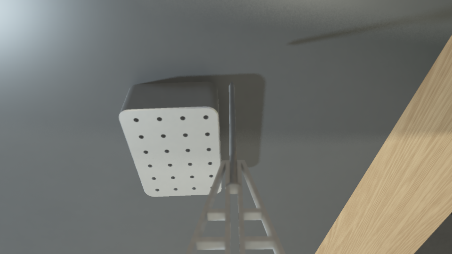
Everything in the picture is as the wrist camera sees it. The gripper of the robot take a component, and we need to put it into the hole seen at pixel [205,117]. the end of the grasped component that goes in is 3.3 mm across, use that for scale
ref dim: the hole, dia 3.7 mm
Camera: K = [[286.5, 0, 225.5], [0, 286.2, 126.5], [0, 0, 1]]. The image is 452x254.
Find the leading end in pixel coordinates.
(231, 81)
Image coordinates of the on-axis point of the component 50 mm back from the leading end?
(232, 139)
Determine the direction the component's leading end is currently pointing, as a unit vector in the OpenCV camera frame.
[0.00, -0.68, 0.73]
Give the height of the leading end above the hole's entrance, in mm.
1.2 mm
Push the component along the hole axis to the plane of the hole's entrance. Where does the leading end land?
(231, 80)
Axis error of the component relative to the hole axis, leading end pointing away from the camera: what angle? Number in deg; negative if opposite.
-1
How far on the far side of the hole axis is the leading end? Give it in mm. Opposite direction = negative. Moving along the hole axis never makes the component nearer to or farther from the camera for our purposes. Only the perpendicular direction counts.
-29.0
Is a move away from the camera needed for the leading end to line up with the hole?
yes
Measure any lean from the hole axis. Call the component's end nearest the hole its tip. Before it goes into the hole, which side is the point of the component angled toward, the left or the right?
It's angled toward the right.
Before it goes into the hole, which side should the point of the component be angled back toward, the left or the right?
It should be angled back toward the left.
